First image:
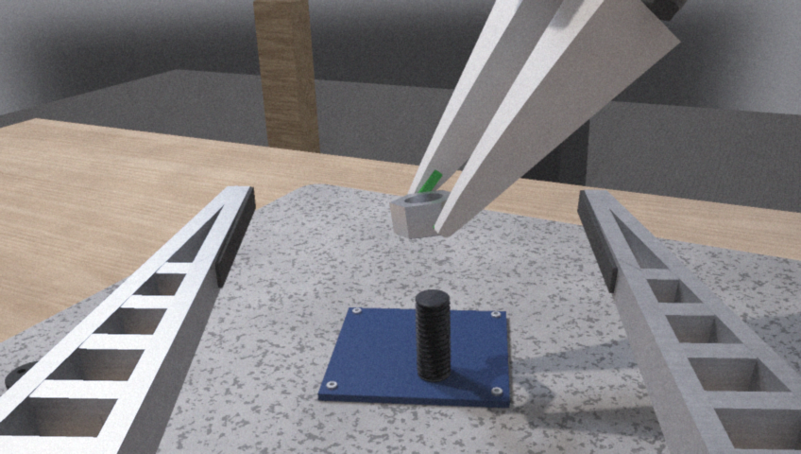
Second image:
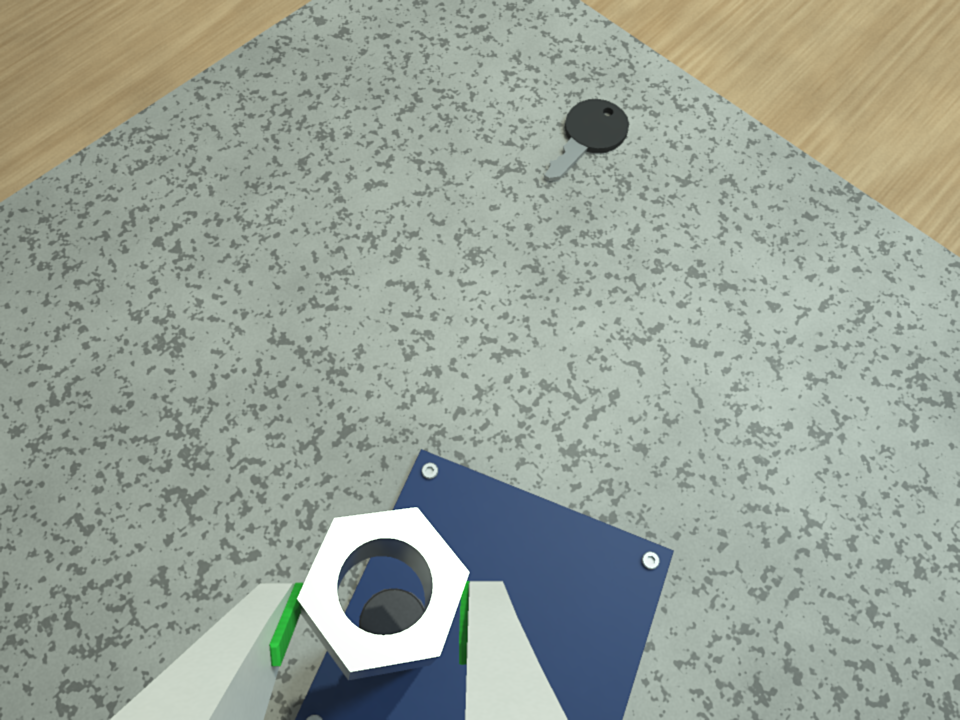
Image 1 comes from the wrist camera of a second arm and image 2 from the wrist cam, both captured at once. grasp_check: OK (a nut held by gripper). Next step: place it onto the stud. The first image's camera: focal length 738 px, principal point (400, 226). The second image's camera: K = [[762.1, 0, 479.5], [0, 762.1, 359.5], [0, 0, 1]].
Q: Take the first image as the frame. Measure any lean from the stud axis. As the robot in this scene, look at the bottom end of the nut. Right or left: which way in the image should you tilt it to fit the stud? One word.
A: left
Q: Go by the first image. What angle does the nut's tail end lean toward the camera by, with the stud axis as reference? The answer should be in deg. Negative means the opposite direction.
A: -8
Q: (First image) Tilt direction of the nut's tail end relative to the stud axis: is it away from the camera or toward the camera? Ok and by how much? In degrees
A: Away, 8 deg
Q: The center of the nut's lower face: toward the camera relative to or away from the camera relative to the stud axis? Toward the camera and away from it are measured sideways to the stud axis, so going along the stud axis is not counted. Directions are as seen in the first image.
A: Away
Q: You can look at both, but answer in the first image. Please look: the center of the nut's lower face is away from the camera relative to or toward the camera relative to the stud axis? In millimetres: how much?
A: Away, 1 mm
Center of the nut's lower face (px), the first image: (428, 229)
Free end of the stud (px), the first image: (432, 296)
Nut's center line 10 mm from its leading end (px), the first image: (425, 206)
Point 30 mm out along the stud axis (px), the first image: (431, 234)
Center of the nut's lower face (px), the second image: (380, 600)
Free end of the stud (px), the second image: (392, 623)
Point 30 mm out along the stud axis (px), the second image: (375, 607)
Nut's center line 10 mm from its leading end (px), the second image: (384, 589)
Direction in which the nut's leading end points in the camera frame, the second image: [-0.17, 0.47, 0.87]
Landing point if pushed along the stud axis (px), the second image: (397, 619)
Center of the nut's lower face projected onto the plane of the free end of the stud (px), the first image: (429, 296)
